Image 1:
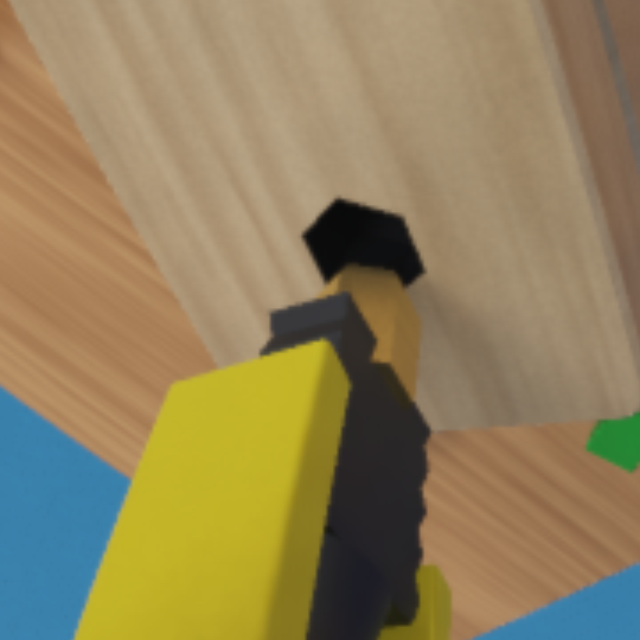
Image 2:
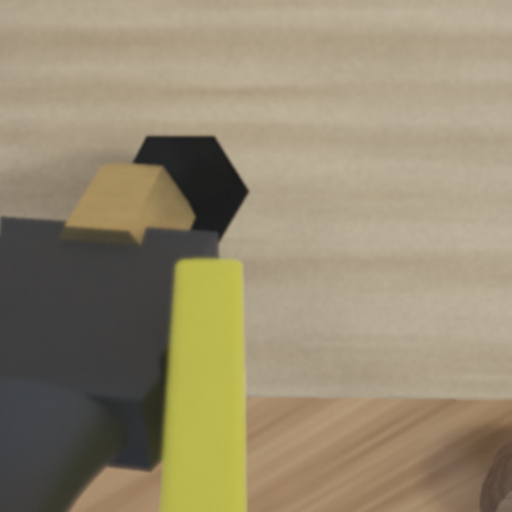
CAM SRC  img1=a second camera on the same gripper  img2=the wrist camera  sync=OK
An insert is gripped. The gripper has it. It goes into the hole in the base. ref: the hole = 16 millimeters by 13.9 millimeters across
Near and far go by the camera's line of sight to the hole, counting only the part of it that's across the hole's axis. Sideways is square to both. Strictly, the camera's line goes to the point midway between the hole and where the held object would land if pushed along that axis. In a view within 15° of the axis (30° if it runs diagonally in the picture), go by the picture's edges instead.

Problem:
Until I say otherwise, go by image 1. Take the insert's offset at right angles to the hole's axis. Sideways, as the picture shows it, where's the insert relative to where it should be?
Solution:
Too far right
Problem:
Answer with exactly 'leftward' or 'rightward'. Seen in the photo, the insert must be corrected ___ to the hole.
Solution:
leftward
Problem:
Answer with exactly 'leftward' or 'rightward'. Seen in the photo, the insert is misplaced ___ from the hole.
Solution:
rightward
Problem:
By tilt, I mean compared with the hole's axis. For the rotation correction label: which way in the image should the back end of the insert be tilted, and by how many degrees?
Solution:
Left, 12.7°
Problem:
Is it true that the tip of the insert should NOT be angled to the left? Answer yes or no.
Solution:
yes
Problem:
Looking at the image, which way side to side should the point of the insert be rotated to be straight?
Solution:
Right
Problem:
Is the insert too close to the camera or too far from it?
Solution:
Too far
